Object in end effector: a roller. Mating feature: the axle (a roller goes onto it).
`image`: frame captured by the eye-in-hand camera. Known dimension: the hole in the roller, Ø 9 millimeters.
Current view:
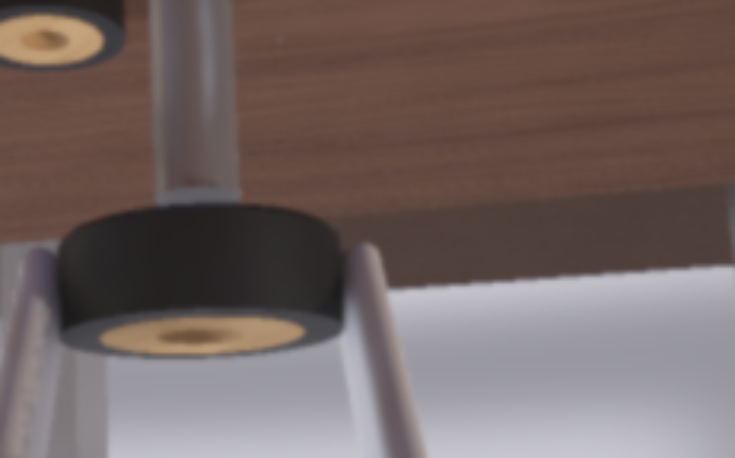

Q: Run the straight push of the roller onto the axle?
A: Yes. It's lined up and straight, so push it straight on.

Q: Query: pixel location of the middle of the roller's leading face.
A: x=198, y=240

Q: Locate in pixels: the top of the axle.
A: x=197, y=198

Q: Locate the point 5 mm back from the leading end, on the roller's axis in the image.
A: x=200, y=288

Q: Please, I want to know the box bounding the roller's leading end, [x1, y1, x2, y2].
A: [57, 199, 339, 272]

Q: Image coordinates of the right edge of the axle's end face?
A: x=239, y=197

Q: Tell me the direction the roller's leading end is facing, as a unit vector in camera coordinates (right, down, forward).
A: [-0.03, -0.98, 0.18]

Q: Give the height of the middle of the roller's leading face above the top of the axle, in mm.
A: 4 mm

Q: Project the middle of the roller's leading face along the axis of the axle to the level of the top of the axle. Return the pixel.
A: x=197, y=198

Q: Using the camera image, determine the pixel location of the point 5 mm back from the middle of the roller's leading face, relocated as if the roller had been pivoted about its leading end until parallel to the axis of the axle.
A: x=200, y=288

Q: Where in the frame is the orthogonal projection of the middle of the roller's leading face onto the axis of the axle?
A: x=198, y=240
